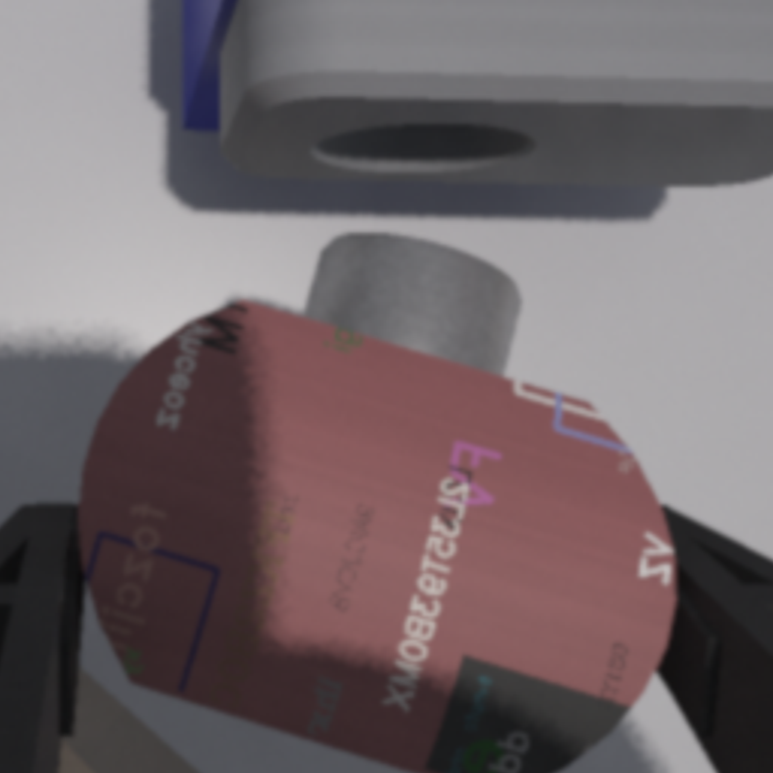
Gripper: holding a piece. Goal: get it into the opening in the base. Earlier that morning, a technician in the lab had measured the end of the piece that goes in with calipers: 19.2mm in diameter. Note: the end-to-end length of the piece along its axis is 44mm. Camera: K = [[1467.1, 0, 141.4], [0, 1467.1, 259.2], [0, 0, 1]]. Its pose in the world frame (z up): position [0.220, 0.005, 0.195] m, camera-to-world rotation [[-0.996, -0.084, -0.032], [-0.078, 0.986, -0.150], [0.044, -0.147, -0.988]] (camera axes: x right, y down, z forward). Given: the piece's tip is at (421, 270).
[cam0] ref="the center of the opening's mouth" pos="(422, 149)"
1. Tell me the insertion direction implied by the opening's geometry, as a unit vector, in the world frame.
[0.07, -1.00, 0.00]
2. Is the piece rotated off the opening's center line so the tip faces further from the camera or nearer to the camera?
further
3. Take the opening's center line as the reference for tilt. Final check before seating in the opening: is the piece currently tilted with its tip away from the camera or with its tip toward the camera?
It is tilted with its tip 10° away from the camera.
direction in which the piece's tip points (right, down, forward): [0.29, -0.92, 0.26]
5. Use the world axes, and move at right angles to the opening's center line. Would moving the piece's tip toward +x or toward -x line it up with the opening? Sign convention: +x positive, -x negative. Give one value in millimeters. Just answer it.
-3.2
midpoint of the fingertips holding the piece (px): (342, 544)
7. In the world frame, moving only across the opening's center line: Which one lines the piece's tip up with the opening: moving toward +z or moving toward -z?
-z
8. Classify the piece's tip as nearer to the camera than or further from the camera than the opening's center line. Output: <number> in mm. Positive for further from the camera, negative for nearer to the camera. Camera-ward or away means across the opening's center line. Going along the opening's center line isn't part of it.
-13.1
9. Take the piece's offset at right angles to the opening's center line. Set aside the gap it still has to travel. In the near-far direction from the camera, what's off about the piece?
It's too near the camera.
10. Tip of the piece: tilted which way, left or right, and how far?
15° to the right
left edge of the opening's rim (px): (316, 152)
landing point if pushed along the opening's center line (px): (419, 119)
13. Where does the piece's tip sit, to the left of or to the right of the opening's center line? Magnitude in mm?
0.2 mm left
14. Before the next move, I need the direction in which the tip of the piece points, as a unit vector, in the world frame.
[-0.22, -0.97, -0.11]
